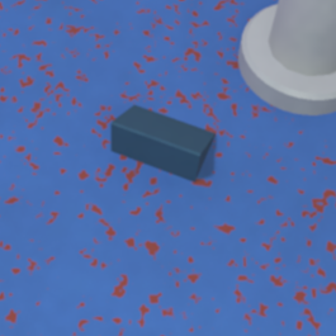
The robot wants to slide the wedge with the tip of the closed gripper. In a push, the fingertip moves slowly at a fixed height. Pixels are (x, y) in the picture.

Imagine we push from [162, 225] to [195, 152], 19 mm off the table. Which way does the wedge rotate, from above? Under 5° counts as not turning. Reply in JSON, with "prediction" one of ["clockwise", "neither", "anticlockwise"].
{"prediction": "anticlockwise"}

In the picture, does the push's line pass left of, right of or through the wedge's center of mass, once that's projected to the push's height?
Right of it
